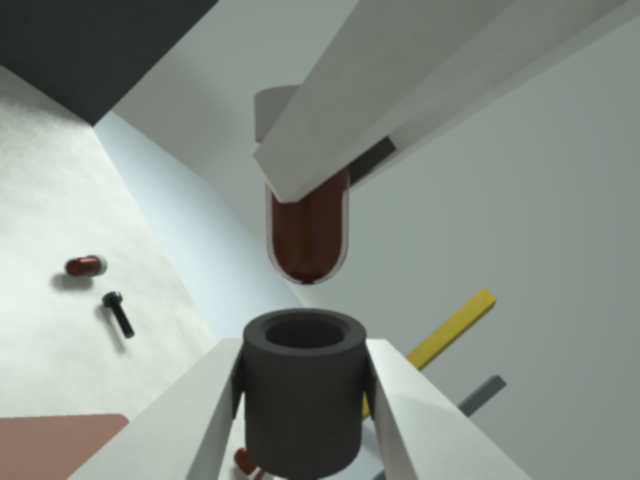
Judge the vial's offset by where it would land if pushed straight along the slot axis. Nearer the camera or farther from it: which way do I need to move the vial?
Farther from it.
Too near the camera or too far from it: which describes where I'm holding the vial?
Too near the camera.
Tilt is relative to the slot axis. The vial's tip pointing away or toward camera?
toward
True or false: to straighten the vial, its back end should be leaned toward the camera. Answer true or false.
true
